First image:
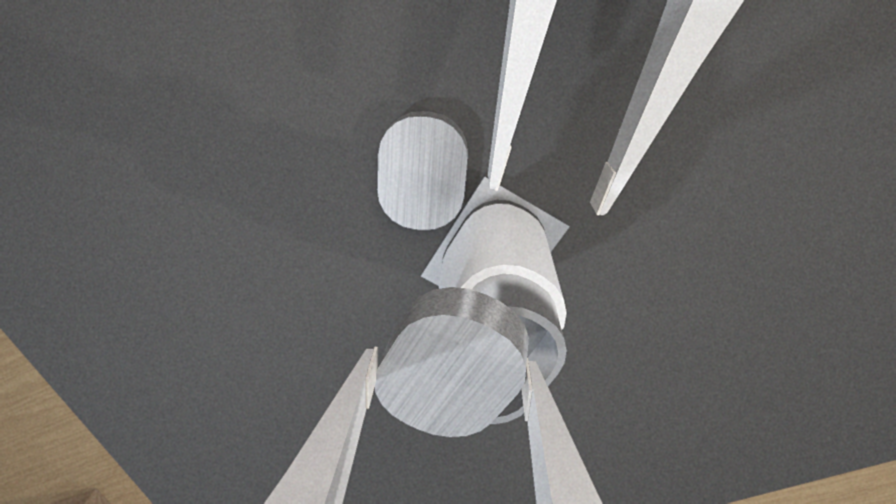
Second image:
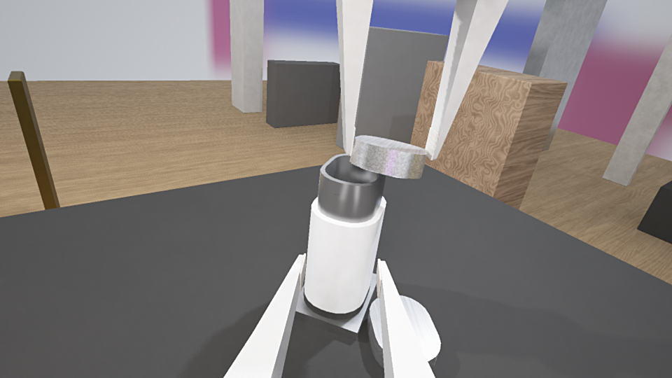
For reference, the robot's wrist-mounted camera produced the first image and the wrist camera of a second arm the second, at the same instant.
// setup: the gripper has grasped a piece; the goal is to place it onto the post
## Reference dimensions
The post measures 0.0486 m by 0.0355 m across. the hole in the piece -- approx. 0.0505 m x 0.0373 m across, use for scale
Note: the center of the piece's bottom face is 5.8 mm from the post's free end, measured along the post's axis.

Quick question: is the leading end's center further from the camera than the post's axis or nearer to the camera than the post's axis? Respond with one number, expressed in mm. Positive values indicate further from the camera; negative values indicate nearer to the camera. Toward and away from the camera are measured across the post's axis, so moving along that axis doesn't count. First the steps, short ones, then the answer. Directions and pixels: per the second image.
The second image: leading end at (386,166), post at (355,168)
The first image: leading end at (454,350), post at (499,368)
Let g be the gap along the axis, d the offset away from the second image's camera, and s the offset to the right in the second image
s ≈ 17.8 mm
In the second image it looks 3.3 mm out along the axis: 0.93 g + 0.38 d - 0.02 s = 3.3
In the first image it looks -6.0 mm out along the axis: 0.59 g + 0.74 d - 0.33 s = -6.0
Solving: g = 5.9 mm, d = -4.9 mm
Answer: -4.9

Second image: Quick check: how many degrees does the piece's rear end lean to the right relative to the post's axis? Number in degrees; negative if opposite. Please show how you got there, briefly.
Leading end at (386,166)
10 mm back along its center line: (390,149)
If it were straight, that would be at (389,150)
The difference has a component of 1.2 px to the right
At about 1.8 px/mm, that's 1.2 / 1.8 = 0.7 mm
Its rear end leans asin(0.7 / 10) = 4° that way, so its leading end points to the left
Answer: 4

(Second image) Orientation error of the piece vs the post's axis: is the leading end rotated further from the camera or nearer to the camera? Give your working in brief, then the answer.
If it were straight, the piece would be seen about 69° from end-on
It's seen about 81° from end-on
Its rear end leans 81 - 69 = 12° further from the camera, so its leading end points nearer to the camera
Answer: Nearer

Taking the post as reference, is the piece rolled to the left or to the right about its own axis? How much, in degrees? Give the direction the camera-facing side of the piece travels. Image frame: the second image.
3° right

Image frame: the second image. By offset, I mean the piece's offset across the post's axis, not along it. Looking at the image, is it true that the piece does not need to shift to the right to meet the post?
Yes

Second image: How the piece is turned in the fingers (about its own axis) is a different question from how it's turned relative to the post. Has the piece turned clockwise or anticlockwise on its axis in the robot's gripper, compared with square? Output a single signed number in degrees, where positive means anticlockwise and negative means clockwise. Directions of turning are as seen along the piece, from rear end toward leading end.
-23
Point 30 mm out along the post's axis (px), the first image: (503,430)
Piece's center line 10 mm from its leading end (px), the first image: (448,373)
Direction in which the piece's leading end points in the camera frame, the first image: [0.18, -0.55, 0.81]
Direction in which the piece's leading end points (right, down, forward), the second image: [-0.20, 0.95, 0.25]
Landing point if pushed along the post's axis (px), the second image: (384,176)
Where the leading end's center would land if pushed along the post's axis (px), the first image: (454,340)

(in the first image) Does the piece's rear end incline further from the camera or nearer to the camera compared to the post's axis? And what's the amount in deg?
10° further
